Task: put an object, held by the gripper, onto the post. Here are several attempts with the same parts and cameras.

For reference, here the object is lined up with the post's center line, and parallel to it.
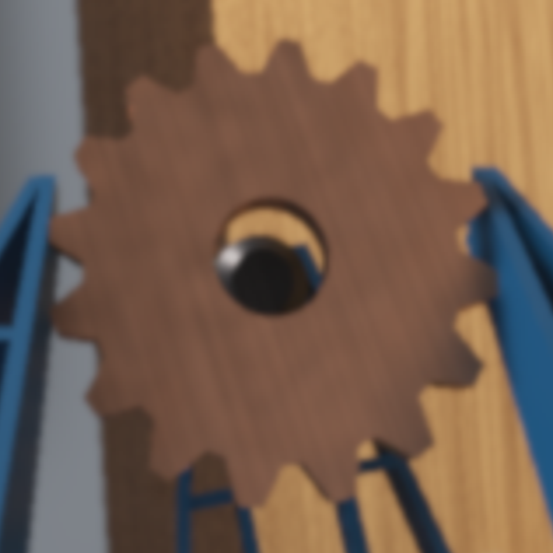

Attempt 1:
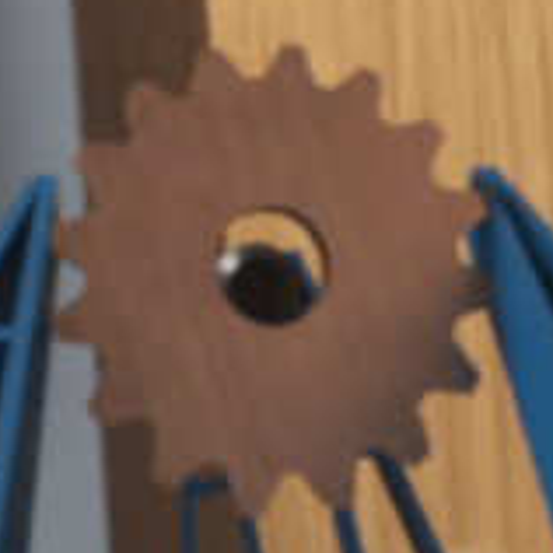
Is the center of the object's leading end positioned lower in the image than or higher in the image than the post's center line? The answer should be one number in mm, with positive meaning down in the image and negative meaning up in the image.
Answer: 1.8

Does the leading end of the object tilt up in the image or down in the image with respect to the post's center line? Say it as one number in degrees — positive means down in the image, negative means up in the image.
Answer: -5

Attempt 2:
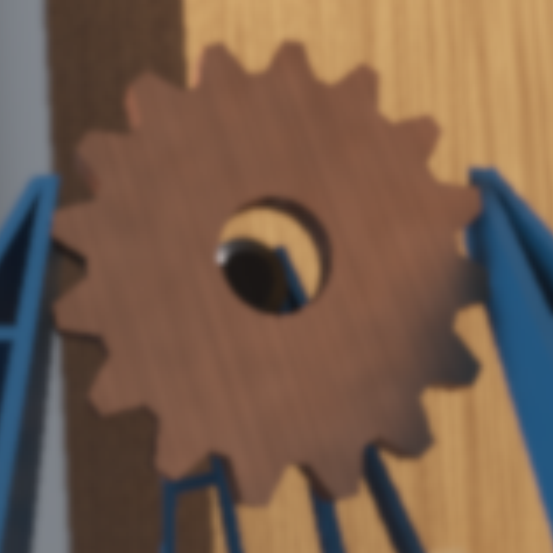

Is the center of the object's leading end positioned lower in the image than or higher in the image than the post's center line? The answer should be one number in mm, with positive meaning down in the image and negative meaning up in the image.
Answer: 2.0

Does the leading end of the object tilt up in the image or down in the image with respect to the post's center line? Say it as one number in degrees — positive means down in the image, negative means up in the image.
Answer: 0

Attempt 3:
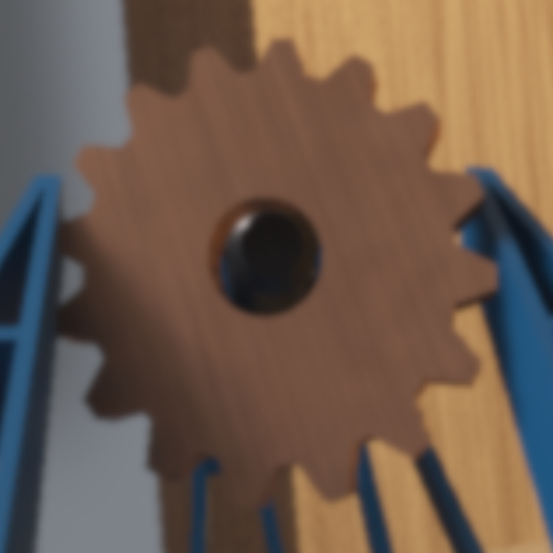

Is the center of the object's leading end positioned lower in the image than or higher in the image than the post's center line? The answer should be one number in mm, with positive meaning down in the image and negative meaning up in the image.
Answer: 4.2

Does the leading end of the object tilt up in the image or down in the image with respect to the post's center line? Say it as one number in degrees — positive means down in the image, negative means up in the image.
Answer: 0

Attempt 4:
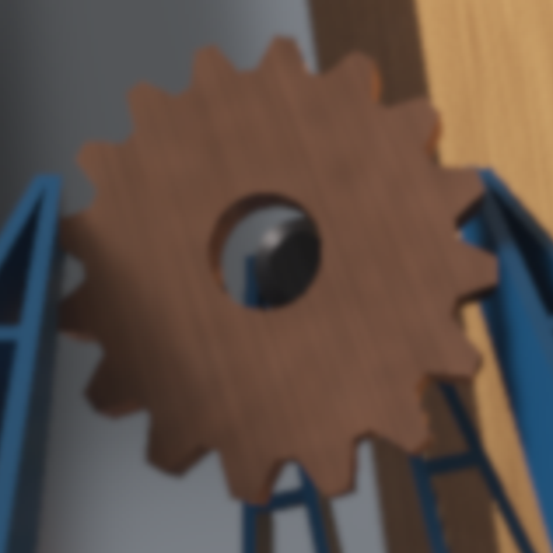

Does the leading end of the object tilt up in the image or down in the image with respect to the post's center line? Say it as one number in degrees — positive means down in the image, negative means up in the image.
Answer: 2

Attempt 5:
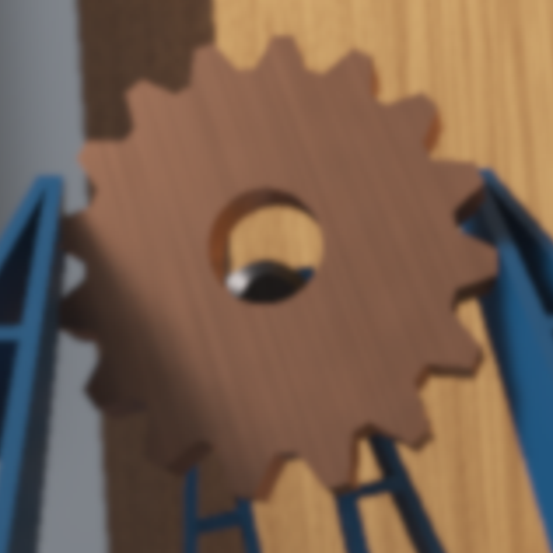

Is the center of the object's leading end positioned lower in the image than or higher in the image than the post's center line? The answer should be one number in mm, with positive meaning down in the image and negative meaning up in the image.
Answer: -3.1

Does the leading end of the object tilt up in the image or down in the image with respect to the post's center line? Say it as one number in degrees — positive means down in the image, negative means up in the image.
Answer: 5
